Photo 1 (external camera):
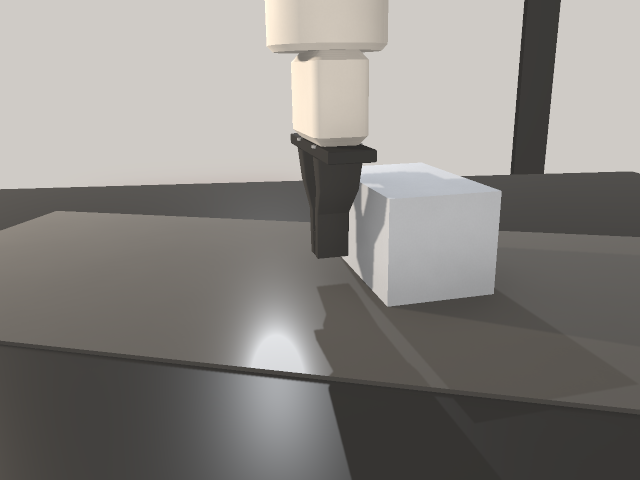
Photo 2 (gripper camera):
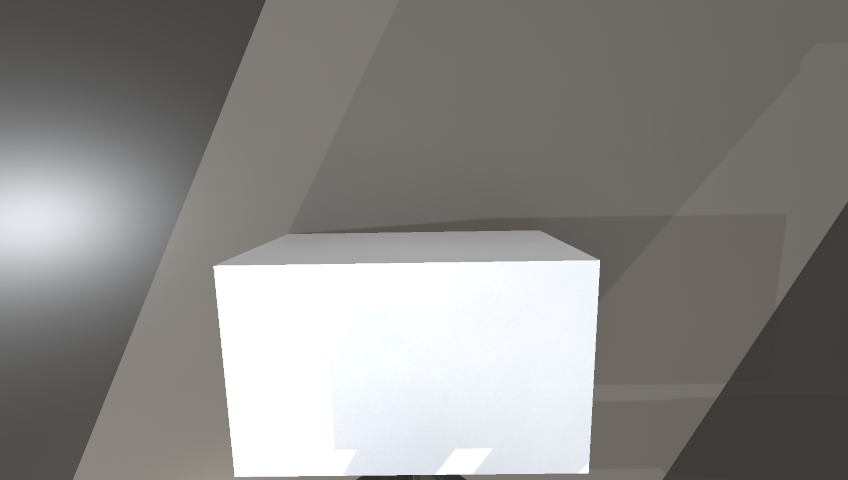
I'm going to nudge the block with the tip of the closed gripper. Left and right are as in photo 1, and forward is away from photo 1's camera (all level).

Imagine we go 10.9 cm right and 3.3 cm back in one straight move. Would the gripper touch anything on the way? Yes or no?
Yes
